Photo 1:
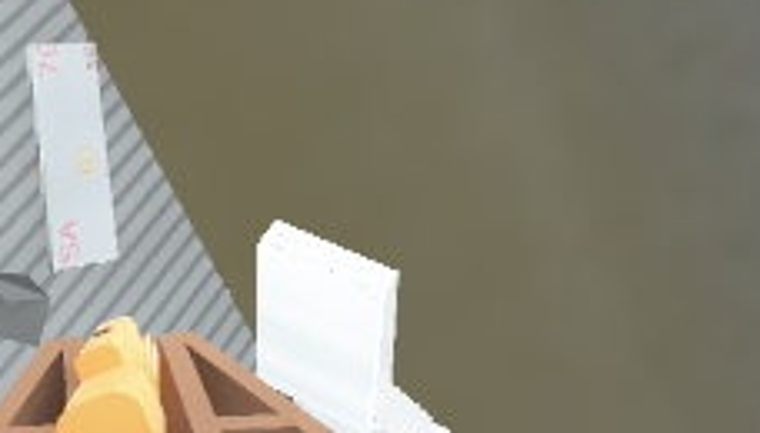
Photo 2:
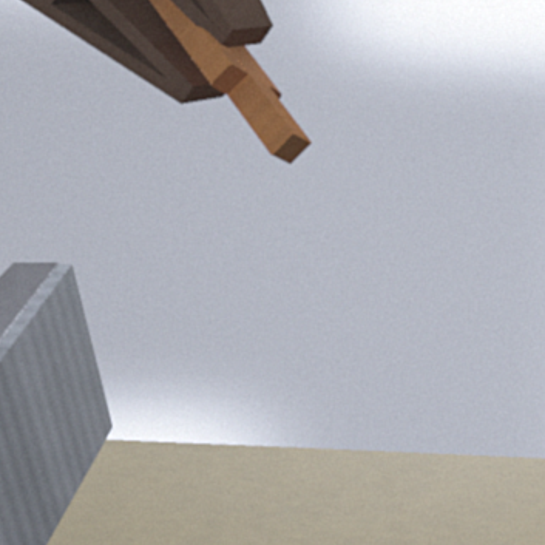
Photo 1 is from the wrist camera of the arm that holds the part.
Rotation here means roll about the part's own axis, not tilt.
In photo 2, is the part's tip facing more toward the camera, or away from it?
Toward

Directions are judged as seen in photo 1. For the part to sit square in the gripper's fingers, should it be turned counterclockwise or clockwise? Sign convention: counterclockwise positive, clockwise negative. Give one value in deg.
-19

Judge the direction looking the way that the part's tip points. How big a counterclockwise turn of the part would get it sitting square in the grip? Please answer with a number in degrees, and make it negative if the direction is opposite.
-19
